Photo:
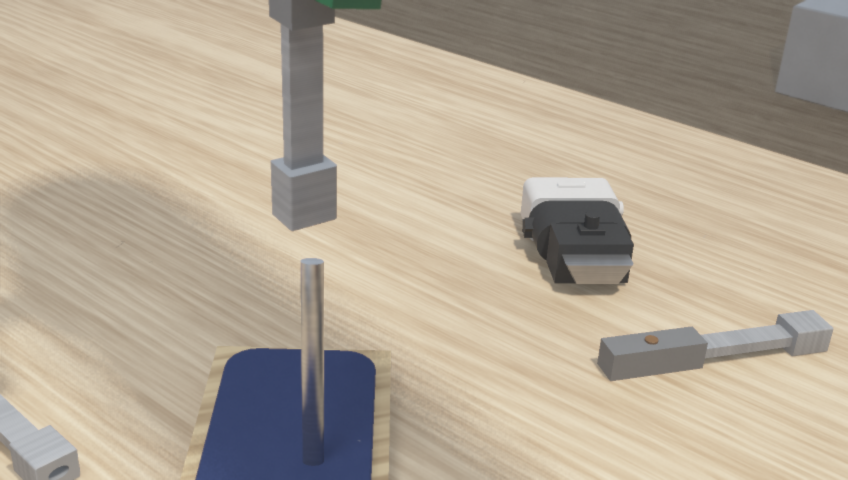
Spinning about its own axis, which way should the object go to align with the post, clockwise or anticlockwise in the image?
It should go clockwise.
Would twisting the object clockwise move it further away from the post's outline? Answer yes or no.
No
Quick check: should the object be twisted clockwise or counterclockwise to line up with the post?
clockwise
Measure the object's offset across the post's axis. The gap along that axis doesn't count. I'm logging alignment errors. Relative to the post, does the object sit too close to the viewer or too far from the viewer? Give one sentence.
It sits too far from the viewer.
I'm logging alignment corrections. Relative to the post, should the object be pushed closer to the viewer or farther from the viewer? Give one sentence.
It should be pushed closer to the viewer.
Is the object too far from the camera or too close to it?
Too far from the camera, by 0.9 mm.
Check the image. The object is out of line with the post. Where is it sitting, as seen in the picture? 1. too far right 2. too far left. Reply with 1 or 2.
2
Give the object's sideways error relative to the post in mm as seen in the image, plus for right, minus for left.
-1.6 mm
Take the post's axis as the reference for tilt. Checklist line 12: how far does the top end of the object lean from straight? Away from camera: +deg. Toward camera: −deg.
-1.7°
